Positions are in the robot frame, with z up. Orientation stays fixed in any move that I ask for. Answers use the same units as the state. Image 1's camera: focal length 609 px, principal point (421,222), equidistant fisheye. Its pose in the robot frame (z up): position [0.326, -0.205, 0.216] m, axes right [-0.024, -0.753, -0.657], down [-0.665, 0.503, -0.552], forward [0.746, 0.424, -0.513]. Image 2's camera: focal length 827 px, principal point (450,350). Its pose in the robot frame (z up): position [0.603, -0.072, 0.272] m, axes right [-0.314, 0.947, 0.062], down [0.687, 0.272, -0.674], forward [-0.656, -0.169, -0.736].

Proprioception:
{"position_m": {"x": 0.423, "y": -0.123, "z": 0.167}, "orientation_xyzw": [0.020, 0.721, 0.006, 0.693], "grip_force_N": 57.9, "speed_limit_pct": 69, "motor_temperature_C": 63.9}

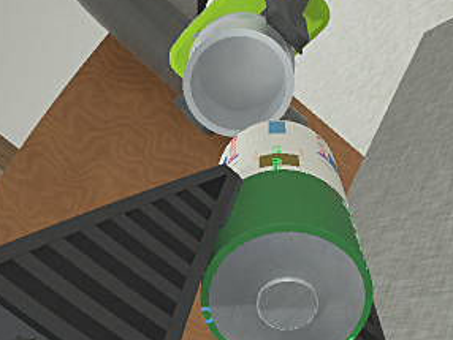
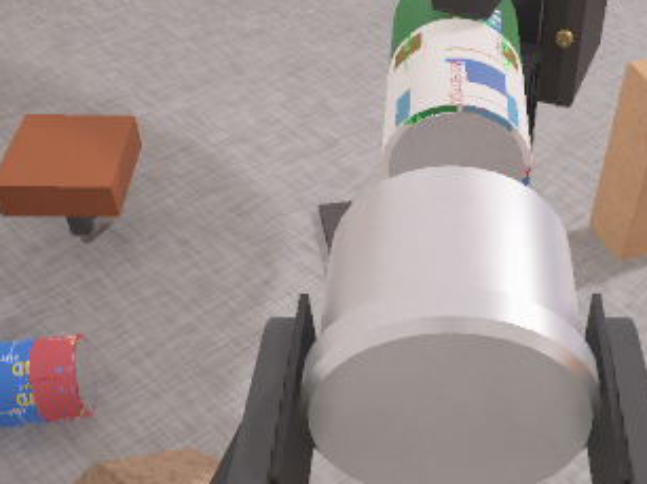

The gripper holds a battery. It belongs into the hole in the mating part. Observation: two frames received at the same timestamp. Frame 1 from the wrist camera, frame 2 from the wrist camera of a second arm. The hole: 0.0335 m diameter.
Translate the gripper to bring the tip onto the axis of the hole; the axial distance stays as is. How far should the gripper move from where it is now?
{"x": 0.001, "y": -0.002, "z": 0.018}
